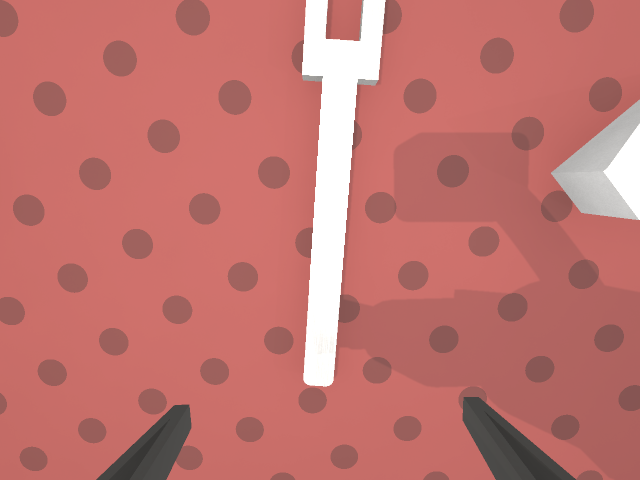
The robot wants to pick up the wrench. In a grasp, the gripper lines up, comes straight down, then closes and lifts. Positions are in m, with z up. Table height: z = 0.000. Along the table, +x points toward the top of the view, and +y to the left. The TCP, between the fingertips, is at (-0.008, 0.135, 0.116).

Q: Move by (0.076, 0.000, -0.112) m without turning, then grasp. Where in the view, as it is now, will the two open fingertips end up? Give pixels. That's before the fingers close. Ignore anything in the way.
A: (260, 133) and (383, 129)

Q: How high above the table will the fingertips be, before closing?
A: 0.005 m

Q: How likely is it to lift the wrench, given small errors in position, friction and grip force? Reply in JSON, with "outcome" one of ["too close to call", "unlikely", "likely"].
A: {"outcome": "likely"}

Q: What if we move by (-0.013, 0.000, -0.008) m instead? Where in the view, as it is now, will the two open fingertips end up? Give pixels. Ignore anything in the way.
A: (204, 441) and (447, 435)

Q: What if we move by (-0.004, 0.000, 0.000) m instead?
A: (191, 432) and (461, 425)
